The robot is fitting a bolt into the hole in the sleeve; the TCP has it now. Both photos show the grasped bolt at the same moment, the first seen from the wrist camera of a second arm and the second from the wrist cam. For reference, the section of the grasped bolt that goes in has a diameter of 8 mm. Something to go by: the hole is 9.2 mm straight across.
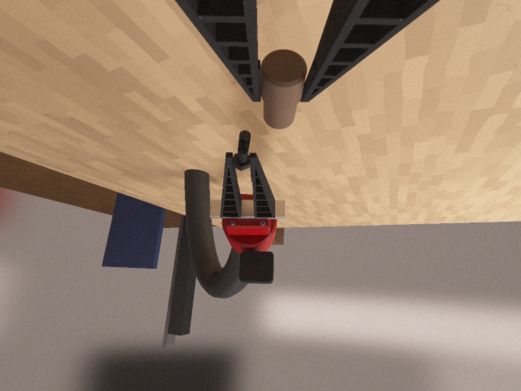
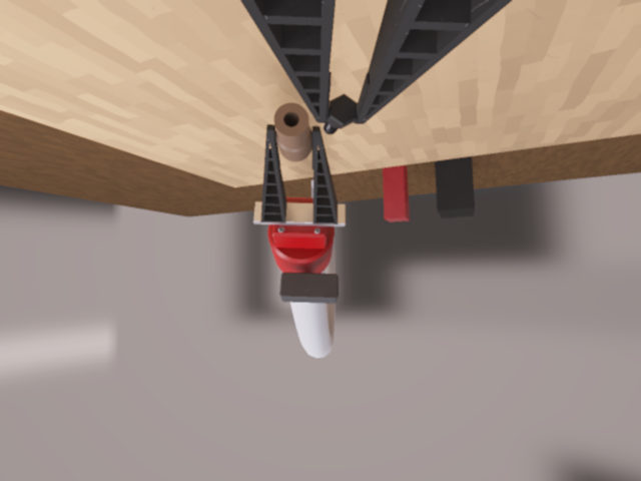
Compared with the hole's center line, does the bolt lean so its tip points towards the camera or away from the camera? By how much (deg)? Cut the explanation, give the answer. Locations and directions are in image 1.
10 deg away
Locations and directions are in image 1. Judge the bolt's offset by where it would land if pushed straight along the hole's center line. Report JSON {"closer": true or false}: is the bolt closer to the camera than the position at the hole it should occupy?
{"closer": true}
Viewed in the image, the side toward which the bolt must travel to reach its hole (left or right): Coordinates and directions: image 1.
Right
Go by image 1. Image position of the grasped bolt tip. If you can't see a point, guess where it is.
(245, 134)
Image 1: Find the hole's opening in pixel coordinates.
(278, 115)
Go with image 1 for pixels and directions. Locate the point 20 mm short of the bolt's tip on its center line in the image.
(242, 152)
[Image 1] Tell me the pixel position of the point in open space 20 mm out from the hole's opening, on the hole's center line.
(277, 131)
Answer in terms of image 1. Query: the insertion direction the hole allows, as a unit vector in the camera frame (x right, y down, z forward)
[0.01, -0.30, -0.95]
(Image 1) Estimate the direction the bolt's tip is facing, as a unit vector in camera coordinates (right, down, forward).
[0.14, -0.45, -0.88]
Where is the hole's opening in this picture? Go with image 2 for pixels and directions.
(291, 119)
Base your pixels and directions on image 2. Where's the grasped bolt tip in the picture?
(330, 127)
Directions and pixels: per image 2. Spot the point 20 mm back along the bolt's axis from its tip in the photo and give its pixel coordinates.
(337, 118)
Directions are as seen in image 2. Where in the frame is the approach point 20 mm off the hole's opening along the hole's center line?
(288, 102)
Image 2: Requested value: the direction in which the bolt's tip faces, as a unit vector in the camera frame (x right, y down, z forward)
[-0.16, -0.09, 0.98]
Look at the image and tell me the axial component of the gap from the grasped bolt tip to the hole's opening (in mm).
10
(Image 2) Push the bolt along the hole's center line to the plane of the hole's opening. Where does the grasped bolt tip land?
(329, 135)
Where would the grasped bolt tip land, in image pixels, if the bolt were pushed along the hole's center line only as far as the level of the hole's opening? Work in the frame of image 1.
(244, 126)
